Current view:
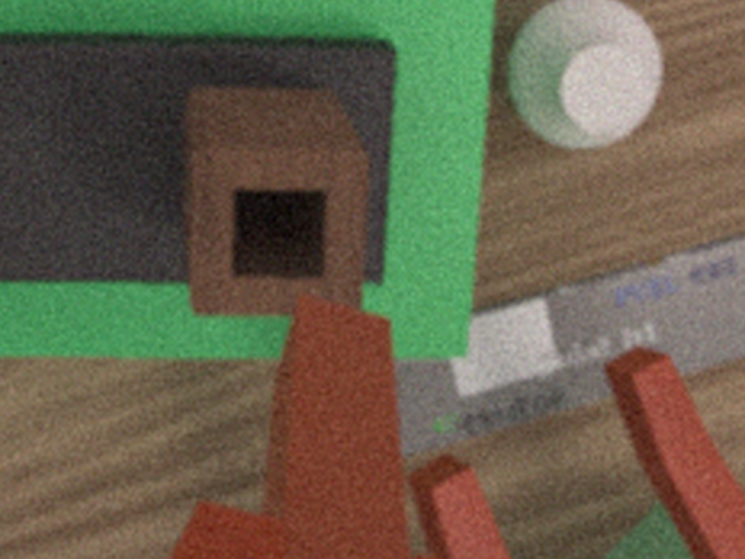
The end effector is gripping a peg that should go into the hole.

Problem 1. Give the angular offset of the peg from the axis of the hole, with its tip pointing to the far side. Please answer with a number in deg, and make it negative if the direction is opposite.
+2
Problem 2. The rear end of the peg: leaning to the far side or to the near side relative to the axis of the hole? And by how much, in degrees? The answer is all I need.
2° to the near side
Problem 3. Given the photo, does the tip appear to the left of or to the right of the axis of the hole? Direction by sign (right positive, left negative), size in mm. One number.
+2.6
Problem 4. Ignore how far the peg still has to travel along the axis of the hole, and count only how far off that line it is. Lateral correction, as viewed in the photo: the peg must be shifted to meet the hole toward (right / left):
Left
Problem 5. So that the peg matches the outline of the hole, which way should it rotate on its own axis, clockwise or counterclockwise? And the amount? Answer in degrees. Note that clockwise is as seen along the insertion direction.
13° counterclockwise
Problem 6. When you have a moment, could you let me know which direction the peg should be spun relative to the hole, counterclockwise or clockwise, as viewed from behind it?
Counterclockwise
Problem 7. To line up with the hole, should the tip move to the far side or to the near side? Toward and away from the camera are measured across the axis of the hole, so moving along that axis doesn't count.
Near side
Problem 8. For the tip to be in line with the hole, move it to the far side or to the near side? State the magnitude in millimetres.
4.5 mm to the near side
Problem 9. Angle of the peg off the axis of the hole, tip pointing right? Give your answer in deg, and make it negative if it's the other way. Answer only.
+6
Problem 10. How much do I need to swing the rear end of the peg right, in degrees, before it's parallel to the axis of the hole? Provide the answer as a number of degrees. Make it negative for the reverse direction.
+6
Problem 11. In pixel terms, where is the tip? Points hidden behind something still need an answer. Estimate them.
(332, 346)
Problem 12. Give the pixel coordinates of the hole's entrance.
(279, 234)
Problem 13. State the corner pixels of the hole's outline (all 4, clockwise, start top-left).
(233, 188), (327, 189), (323, 279), (231, 278)
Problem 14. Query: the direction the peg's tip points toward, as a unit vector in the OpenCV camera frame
[-0.02, -0.36, 0.93]
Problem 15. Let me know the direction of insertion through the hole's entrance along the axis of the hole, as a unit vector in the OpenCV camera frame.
[-0.14, -0.36, 0.92]
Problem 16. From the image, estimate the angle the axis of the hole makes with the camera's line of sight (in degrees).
18
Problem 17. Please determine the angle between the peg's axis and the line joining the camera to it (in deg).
21
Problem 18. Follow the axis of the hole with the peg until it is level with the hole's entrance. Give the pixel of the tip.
(305, 258)
